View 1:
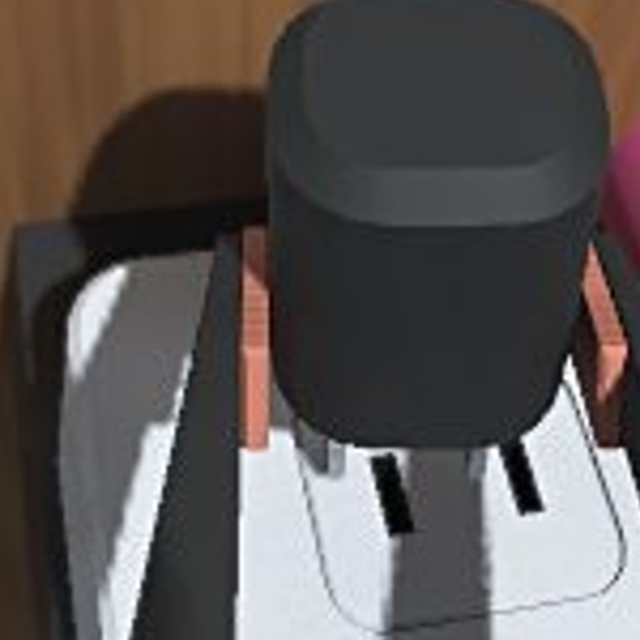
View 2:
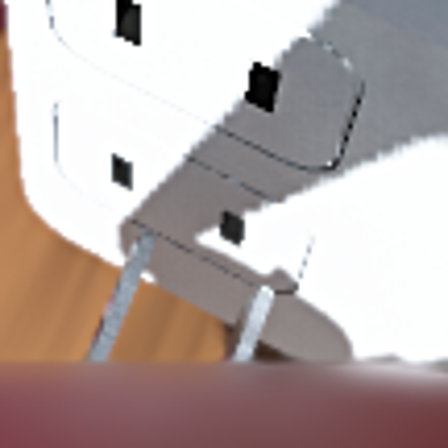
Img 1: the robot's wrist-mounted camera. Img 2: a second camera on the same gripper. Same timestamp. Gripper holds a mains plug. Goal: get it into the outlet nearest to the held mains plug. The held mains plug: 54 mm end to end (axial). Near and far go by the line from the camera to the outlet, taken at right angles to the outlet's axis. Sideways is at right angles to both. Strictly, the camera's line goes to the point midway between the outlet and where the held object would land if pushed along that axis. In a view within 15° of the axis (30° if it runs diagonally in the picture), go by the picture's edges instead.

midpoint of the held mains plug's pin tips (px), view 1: (403, 447)
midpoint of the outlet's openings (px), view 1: (456, 483)
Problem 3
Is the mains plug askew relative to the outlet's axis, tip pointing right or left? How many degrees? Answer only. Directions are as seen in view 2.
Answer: left, 7°
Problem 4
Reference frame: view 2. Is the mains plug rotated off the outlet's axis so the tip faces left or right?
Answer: left
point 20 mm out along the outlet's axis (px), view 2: (77, 370)
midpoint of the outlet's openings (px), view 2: (176, 200)
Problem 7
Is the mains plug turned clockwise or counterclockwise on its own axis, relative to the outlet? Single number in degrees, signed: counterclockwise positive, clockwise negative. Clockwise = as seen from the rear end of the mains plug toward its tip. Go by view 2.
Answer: -12
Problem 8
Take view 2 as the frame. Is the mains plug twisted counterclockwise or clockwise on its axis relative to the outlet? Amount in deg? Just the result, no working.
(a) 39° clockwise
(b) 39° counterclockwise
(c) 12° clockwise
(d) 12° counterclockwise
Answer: c
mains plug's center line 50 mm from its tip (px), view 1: (434, 113)
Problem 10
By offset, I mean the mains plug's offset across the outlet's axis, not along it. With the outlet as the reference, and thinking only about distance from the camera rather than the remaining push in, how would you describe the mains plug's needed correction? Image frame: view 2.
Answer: Closer to the camera
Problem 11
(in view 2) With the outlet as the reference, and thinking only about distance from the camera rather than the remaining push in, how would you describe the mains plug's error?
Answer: Further from the camera than the target
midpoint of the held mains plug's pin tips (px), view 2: (202, 267)
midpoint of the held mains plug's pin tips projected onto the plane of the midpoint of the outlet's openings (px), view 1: (395, 468)
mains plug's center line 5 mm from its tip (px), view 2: (184, 312)
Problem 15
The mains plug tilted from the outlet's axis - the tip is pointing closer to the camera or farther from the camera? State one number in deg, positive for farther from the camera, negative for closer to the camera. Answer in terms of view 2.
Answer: -1
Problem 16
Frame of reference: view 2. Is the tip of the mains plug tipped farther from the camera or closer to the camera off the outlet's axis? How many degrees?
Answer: closer, 1°
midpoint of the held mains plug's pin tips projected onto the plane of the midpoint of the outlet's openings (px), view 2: (221, 233)
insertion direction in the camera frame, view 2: [0.49, -0.76, 0.43]
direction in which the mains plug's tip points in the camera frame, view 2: [0.38, -0.82, 0.42]
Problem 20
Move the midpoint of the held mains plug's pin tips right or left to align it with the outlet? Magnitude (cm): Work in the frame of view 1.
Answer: right, 0.56 cm
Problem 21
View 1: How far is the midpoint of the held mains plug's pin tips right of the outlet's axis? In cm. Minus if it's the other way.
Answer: -0.56
